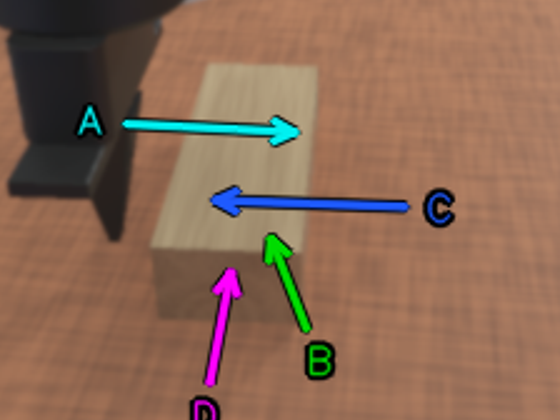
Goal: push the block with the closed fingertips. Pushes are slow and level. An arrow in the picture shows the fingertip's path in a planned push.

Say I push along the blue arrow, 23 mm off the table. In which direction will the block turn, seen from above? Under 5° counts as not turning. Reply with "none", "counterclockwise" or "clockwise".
clockwise
